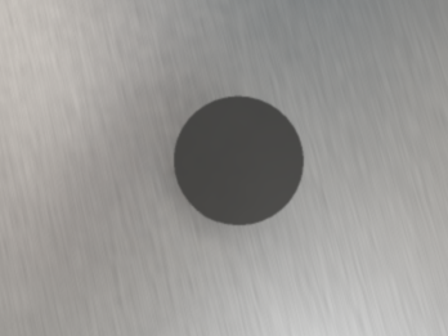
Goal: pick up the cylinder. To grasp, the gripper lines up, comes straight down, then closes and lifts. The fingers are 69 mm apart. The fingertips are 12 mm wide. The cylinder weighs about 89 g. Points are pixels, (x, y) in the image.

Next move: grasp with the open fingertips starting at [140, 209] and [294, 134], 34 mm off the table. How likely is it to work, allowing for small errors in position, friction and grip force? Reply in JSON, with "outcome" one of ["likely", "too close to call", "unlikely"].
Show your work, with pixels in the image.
Way in: clear.
The fingers overlap it by 23 mm from their tips.
Width at the pads: 46 mm
Once gripped, the pads press on it head-on.
Weight: about 89 g
Center of mass: [234, 167], 1 mm horizontally from the middle of where it's gripped
The pads can hold that.
Answer: {"outcome": "likely"}
